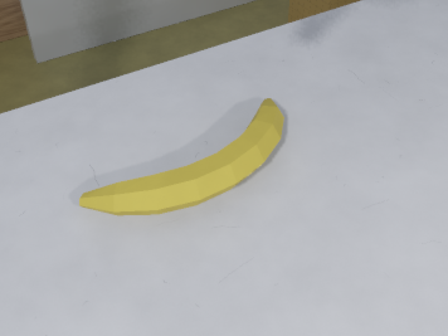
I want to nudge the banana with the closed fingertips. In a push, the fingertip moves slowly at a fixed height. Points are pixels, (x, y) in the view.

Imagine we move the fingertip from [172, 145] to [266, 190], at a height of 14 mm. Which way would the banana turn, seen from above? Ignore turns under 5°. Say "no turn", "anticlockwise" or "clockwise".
anticlockwise
